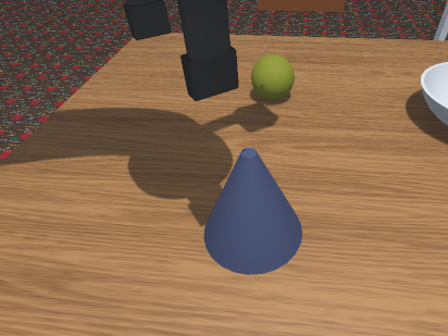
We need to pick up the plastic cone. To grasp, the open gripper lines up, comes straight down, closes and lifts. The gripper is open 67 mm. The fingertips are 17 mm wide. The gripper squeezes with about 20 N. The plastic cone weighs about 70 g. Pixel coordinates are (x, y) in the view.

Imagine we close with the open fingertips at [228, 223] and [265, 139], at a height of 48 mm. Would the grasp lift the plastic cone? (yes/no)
yes
